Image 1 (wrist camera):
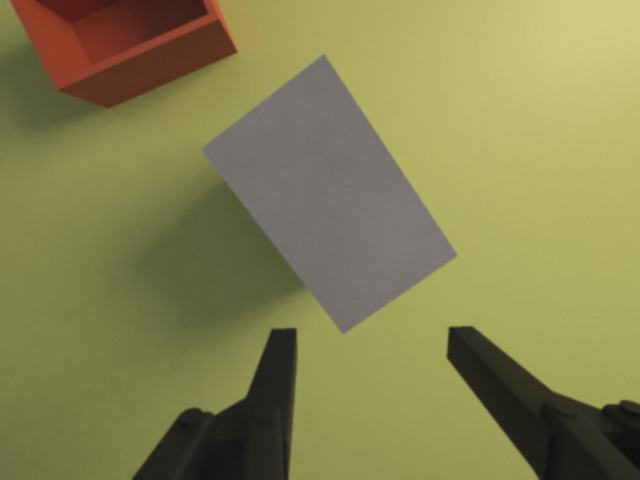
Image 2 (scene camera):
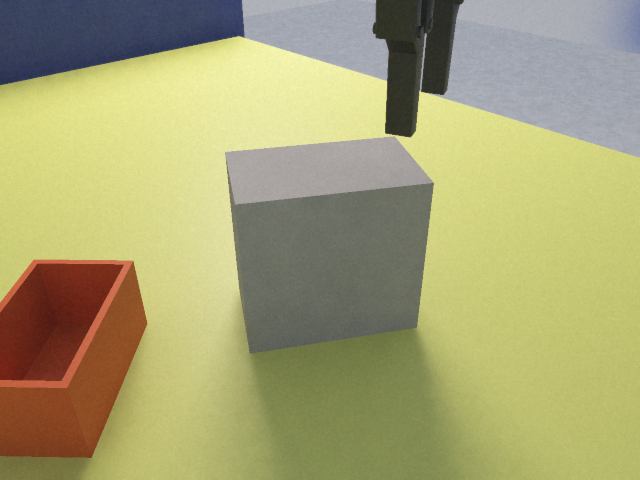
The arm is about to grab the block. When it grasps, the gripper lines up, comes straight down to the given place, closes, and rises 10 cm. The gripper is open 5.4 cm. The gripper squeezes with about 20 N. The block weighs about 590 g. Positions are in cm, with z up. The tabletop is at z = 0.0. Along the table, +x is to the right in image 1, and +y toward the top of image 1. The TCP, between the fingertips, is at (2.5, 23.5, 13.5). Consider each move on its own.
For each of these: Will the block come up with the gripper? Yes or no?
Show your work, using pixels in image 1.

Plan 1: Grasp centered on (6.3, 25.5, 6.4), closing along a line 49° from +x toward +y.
Open fingertips: (384, 282) and (450, 210)
Their height above the table: 6.4 cm
Way in: a finger hits the block at (392, 298).
Answer: No

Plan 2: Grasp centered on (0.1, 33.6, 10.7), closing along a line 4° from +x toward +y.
Open fingertips: (235, 70) and (374, 61)
Their height above the table: 10.7 cm
Way in: clear.
Between the pads: nothing. They close 0.7 cm short of it.
Answer: No
